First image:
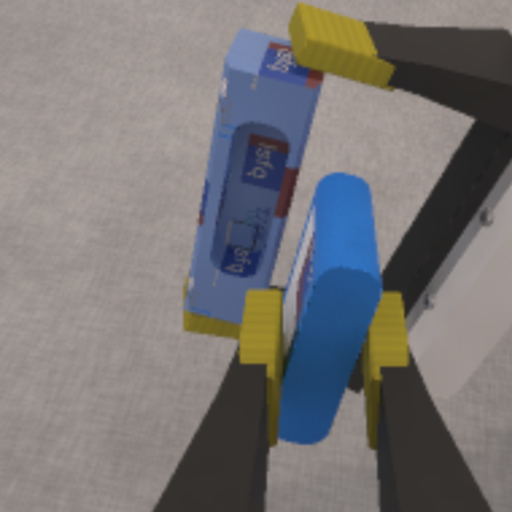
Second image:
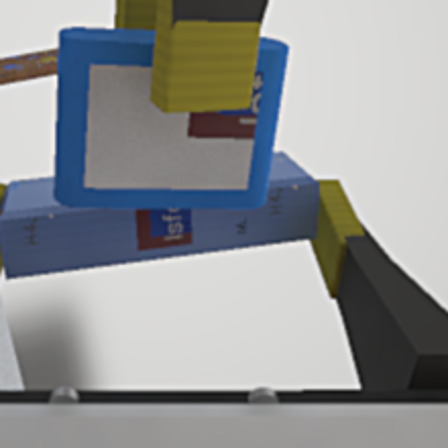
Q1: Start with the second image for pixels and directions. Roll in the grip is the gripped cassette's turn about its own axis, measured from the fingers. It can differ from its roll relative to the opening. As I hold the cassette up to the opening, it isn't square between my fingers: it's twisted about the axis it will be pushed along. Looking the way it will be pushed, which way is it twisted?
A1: Clockwise

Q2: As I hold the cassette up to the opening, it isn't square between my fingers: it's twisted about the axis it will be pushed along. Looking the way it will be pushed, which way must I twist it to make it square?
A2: Counterclockwise

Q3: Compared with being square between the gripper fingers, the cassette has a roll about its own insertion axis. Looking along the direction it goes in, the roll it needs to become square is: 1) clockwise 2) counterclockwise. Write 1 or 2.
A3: 2

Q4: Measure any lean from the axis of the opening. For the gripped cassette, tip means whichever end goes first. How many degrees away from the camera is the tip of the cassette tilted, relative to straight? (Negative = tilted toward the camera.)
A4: 3°

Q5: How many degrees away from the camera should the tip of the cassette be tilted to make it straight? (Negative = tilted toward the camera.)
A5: -3°

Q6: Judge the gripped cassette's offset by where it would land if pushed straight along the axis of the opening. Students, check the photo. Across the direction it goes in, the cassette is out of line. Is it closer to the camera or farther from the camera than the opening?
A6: Closer

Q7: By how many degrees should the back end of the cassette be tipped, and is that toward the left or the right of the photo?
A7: 8°, toward the left.

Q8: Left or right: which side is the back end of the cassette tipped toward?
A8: Right

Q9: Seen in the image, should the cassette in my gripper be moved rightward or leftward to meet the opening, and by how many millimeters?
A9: Rightward, 2.1 mm

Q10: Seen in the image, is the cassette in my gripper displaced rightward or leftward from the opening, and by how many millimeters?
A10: Leftward, 2.1 mm
